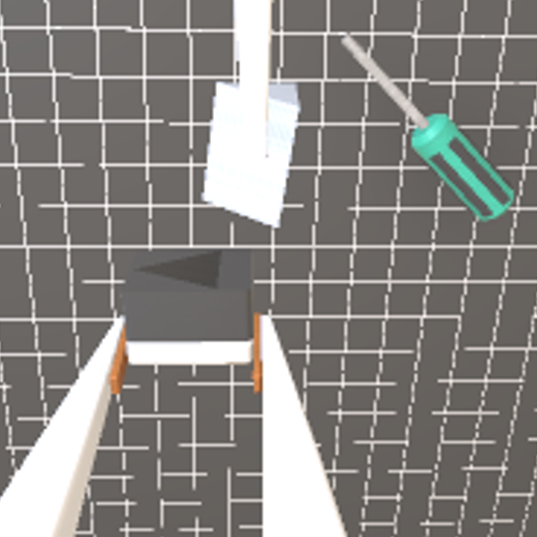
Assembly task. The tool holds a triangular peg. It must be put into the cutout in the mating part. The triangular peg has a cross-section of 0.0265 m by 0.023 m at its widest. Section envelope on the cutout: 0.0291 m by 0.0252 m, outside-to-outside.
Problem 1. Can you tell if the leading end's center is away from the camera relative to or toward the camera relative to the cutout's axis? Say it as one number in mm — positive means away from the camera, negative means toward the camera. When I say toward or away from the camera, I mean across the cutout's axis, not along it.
14.1
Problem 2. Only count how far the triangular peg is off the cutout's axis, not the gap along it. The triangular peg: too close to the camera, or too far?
Too far
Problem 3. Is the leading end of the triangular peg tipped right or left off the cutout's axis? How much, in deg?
left, 9°
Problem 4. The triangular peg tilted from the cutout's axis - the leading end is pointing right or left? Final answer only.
left
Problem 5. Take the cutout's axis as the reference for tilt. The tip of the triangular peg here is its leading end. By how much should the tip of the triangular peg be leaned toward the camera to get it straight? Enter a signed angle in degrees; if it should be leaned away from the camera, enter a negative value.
5°
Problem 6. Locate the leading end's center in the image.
[252, 206]
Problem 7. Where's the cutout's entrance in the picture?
[190, 268]
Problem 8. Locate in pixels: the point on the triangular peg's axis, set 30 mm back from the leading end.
[267, 110]
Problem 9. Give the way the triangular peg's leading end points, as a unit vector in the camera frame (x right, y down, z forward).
[-0.15, 0.87, 0.47]
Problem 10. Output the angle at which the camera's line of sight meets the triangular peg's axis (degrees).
68°
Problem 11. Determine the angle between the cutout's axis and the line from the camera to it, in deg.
67°
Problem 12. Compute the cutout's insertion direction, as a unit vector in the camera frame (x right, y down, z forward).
[0.01, 0.91, 0.41]
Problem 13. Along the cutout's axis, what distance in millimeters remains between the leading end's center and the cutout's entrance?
13.8 mm
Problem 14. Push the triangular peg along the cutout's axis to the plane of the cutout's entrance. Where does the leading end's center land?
[253, 248]
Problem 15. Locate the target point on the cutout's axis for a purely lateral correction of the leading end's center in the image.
[188, 224]
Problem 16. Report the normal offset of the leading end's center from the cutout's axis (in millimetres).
23.8 mm
